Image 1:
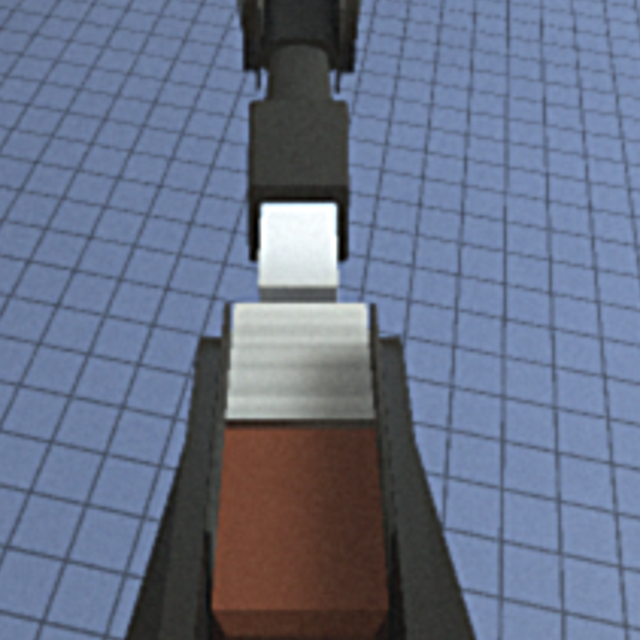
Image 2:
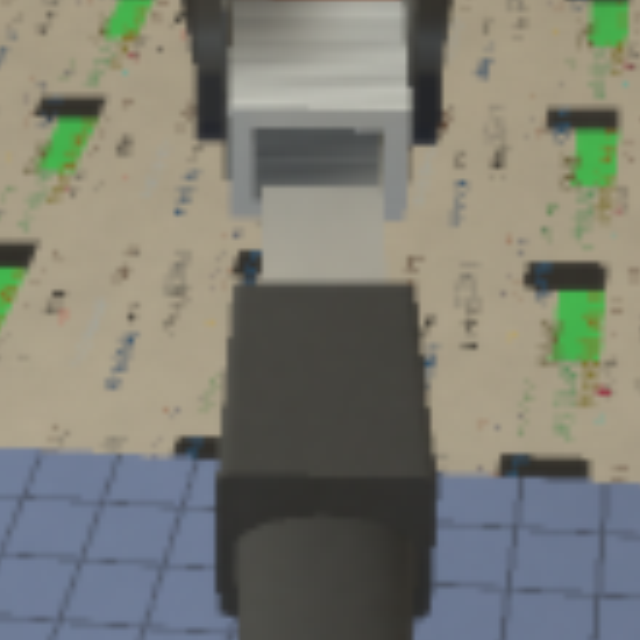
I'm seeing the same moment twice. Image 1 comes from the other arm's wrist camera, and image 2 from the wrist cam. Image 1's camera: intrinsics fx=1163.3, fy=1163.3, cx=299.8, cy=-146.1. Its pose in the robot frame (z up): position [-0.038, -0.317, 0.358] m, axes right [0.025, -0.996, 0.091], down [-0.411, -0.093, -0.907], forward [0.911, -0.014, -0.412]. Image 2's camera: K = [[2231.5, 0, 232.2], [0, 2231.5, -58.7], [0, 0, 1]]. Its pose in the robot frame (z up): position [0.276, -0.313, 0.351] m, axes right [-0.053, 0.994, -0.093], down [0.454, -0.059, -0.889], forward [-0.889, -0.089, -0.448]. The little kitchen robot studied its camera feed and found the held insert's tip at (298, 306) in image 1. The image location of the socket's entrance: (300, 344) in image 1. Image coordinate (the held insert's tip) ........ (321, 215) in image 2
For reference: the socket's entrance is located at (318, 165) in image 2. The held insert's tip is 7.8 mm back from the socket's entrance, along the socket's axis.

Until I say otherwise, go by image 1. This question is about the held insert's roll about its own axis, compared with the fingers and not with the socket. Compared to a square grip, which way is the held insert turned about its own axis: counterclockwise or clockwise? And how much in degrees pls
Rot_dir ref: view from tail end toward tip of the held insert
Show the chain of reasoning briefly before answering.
Across its tip, its midline runs from (260, 306) to (335, 306)
Square in the fingers, that would run from (260, 305) to (335, 307)
So it's rolled about 2° clockwise
=> Clockwise, 2°
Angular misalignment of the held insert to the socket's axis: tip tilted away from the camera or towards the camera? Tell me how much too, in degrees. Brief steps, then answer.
Tip at (298, 306)
50 mm back along its center line: (298, 119)
If it were straight, that would be at (298, 119)
The difference has a component of 0.0 px away from the camera
At about 4.6 px/mm, that's 0.0 / 4.6 = 0.0 mm
Its tail end leans asin(0.0 / 50) = 0° that way
=> 0°
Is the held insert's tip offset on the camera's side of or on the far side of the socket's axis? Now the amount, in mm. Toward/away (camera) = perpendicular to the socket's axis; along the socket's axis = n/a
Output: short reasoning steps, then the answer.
Image 1: tip at (298, 306), socket at (300, 344)
Image 2: tip at (321, 215), socket at (318, 165)
Let g be the gap along the axis, d the offset away from image 1's camera, and s the offset to the right in image 1
s ≈ -0.3 mm
In image 1 it looks 5.1 mm out along the axis: 0.68 g - 0.74 d = 5.1
In image 2 it looks 4.9 mm out along the axis: 0.61 g + 0.79 d - 0.02 s = 4.9
Solving: g = 7.7 mm, d = 0.2 mm
=> Far side, 0.2 mm
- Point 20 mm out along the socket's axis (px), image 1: (300, 251)
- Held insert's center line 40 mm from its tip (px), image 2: (324, 516)
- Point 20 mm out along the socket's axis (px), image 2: (319, 294)
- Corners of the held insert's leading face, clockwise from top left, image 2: (265, 185), (378, 187), (376, 244), (265, 242)
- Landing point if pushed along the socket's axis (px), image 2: (321, 166)
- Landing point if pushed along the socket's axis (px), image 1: (298, 345)
